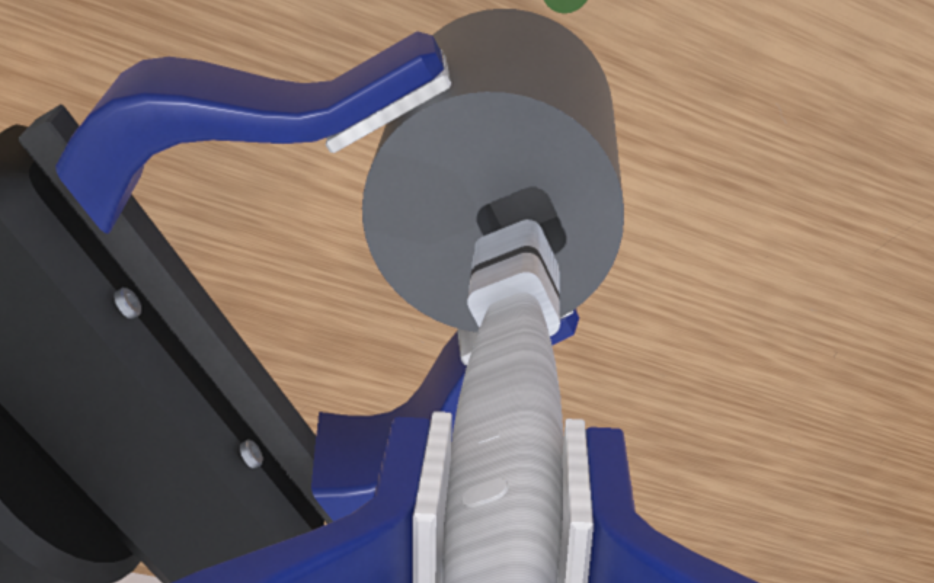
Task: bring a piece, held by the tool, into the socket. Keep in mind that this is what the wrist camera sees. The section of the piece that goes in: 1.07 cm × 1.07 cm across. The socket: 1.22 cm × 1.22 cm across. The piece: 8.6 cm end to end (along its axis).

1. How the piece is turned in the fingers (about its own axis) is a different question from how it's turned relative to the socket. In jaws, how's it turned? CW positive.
-27°

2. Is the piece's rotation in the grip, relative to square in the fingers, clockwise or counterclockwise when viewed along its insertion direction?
Counterclockwise

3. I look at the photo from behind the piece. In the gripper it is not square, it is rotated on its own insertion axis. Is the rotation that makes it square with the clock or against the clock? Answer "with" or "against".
with
